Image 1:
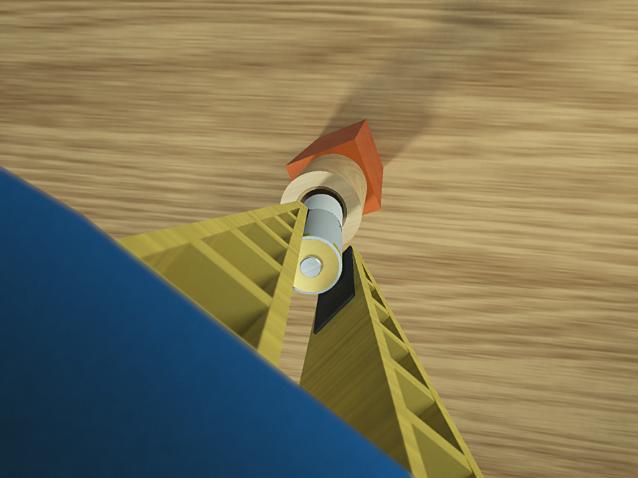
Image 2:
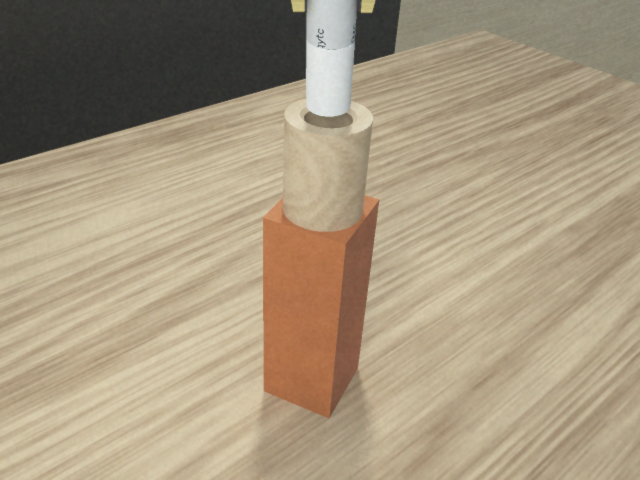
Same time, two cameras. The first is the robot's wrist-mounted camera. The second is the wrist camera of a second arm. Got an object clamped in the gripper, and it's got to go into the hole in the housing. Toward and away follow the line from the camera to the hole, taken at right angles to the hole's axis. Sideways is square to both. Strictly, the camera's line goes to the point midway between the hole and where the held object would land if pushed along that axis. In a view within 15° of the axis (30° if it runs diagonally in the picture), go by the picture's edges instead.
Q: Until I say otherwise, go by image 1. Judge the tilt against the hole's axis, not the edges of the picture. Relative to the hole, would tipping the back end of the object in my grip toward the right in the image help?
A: No
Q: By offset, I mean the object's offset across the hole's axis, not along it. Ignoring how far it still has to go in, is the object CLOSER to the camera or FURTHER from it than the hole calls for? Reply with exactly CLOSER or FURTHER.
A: CLOSER
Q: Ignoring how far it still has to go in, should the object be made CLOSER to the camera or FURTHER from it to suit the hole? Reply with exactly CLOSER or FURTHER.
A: FURTHER
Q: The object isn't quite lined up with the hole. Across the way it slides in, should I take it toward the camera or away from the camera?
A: away
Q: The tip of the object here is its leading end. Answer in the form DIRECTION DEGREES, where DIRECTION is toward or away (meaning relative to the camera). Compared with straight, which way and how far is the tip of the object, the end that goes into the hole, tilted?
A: away 6
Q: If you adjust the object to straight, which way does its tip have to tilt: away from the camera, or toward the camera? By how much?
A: Toward the camera, 6 degrees
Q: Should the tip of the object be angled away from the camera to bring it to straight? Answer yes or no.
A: no
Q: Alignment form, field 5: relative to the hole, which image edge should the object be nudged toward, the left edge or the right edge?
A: Left edge
